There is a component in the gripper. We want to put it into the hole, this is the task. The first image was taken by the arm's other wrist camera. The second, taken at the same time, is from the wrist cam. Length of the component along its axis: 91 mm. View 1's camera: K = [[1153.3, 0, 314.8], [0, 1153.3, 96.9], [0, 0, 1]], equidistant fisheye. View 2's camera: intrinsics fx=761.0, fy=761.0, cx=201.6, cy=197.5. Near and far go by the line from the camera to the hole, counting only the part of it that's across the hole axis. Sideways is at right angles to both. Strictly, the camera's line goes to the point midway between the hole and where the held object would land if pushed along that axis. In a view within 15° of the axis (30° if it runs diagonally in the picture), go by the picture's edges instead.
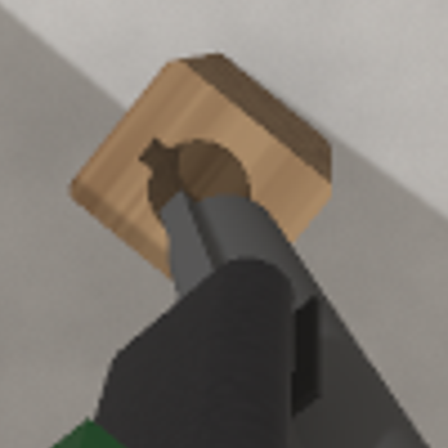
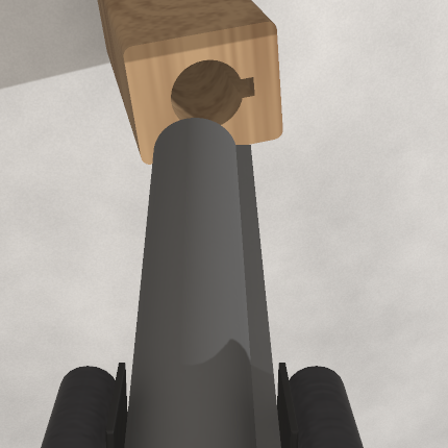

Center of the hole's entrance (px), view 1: (198, 191)
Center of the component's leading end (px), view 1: (225, 251)
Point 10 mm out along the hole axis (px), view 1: (192, 199)
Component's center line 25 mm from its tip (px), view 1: (250, 306)
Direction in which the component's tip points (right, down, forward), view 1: [-0.20, -0.15, 0.97]
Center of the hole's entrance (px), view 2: (207, 95)
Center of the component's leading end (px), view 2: (195, 154)
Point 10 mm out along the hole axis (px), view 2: (217, 112)
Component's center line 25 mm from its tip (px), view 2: (194, 229)
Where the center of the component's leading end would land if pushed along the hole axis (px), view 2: (171, 103)
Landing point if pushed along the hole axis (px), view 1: (239, 221)
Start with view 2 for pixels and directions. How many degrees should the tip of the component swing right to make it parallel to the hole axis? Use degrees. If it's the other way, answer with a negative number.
-13
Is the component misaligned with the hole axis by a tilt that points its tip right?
Yes
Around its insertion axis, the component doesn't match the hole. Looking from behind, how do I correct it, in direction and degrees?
Counter-clockwise by 6°
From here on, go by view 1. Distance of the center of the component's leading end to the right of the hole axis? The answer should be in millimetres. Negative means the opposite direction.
6.8
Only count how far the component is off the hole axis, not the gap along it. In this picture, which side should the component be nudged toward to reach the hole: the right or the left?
It should be nudged toward the left.
